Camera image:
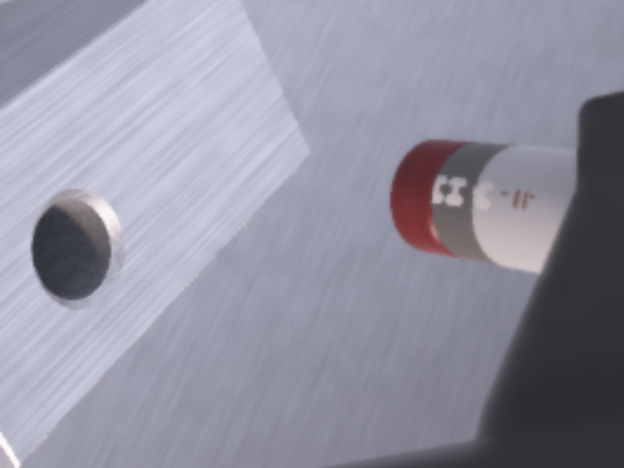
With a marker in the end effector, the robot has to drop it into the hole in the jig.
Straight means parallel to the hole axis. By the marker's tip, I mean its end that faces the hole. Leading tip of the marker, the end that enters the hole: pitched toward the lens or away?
Away
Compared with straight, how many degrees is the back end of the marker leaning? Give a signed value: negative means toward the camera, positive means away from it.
-17°
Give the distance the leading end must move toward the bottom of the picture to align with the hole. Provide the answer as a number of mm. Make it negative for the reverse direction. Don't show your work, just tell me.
2.1
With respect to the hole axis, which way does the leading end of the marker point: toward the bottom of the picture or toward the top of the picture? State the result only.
Up
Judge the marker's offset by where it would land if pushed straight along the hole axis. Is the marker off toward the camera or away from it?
away
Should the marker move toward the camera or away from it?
toward
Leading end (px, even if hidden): (429, 194)
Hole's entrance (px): (79, 248)
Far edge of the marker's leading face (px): (466, 193)
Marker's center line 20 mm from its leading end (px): (534, 208)
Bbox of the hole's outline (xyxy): [39, 198, 117, 299]
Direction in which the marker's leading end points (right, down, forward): [-0.67, -0.04, 0.74]
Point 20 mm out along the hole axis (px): (174, 238)
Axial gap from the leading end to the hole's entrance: 62.6 mm
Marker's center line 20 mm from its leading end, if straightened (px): (561, 179)
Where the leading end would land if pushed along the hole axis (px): (99, 233)
